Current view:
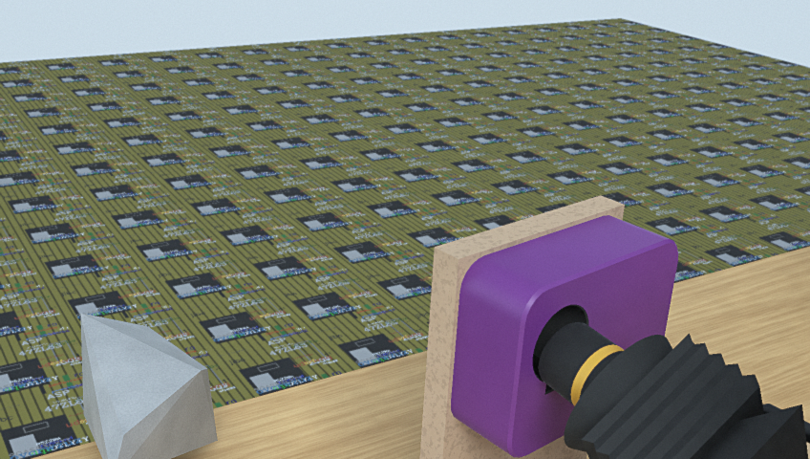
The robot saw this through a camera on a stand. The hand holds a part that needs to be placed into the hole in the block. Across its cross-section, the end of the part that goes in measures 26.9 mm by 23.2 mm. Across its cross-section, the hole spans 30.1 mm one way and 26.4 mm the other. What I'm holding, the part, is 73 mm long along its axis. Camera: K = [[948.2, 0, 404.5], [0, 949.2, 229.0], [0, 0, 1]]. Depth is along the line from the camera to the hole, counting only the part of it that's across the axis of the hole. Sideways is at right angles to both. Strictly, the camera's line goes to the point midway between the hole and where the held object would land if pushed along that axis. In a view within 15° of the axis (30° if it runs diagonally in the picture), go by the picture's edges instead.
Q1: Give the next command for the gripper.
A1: Tilt the part's back end 7° up in the image, pivoting on its tip. Roll it 32° clockwise, as seen from its back end. Move the part 2.0 mm up in the image and 1.3 mm closer to the camera. Then slide it straight in.

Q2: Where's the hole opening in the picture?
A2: (561, 343)

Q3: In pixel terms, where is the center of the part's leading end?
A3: (563, 352)

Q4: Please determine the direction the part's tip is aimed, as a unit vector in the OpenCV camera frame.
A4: [-0.58, -0.42, 0.70]

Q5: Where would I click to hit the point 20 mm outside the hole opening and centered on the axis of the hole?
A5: (610, 370)

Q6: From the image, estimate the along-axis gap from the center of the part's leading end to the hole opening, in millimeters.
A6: 1.5 mm
